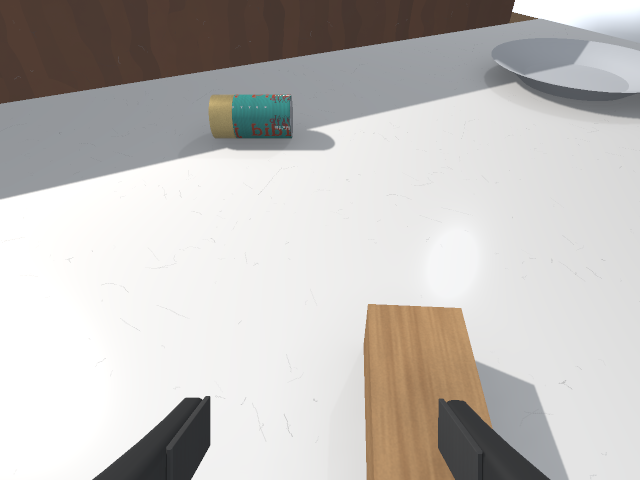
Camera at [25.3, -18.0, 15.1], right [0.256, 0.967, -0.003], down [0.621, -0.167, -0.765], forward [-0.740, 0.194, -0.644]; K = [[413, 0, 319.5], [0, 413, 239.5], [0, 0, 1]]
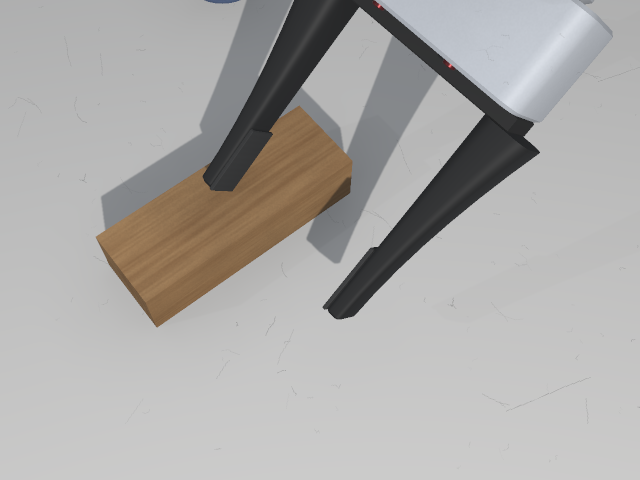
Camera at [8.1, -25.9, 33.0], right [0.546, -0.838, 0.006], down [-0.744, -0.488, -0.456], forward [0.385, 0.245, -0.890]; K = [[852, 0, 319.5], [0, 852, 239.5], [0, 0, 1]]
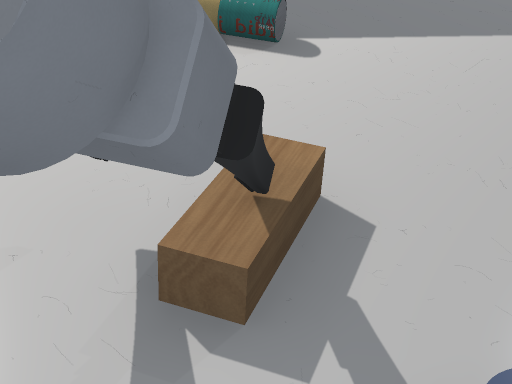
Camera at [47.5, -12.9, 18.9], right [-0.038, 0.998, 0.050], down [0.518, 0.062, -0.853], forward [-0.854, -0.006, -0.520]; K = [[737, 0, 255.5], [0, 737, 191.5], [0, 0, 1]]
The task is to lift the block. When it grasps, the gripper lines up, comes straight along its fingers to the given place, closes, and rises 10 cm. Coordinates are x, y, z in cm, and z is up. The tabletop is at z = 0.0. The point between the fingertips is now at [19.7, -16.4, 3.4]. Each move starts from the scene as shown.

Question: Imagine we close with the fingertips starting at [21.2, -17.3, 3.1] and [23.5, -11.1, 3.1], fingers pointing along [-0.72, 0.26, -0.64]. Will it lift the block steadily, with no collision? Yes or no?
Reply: Yes

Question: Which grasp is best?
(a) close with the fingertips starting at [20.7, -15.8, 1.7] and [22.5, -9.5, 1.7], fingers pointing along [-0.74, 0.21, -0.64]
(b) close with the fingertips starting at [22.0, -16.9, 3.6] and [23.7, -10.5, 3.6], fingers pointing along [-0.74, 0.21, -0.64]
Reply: (a)

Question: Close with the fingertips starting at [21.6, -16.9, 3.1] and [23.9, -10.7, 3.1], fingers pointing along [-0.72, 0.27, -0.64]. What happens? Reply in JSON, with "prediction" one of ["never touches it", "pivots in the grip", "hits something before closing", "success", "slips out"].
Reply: {"prediction": "success"}

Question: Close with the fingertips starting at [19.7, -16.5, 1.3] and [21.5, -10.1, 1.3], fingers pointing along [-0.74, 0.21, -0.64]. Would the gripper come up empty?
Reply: No.

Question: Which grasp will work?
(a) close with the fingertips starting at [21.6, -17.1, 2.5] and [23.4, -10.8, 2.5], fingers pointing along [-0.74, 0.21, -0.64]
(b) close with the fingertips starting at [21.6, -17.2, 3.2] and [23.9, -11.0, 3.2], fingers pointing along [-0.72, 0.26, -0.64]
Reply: (a)

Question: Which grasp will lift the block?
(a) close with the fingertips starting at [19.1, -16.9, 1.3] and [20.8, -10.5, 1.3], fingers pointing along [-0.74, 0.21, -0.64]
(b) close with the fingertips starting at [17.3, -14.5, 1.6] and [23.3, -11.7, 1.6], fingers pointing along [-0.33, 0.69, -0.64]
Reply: (a)
